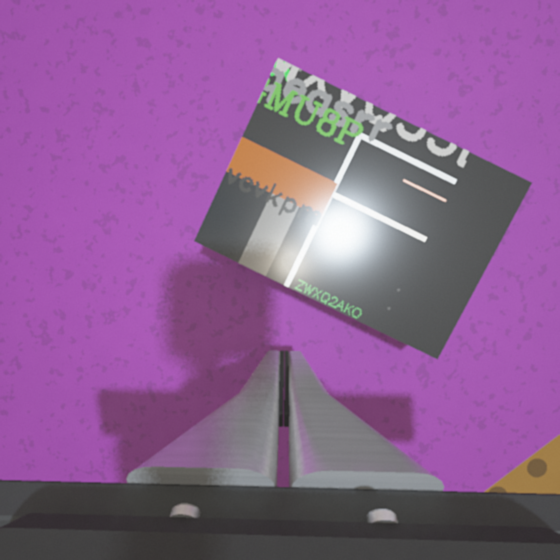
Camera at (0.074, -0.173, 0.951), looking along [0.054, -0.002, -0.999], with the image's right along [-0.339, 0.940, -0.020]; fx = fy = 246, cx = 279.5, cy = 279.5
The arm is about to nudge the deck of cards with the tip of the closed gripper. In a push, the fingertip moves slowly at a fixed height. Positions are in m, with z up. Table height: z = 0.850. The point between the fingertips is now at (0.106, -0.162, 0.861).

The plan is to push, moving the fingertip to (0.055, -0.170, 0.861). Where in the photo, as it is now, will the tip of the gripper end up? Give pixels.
(311, 222)

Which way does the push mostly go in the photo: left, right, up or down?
up

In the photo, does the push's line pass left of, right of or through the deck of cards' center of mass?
Left of it

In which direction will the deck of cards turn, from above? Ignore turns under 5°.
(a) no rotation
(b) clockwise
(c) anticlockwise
b

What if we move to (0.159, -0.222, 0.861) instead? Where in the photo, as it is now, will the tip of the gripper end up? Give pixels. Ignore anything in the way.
(91, 431)

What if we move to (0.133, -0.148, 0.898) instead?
(301, 544)

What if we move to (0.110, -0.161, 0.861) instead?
(281, 369)
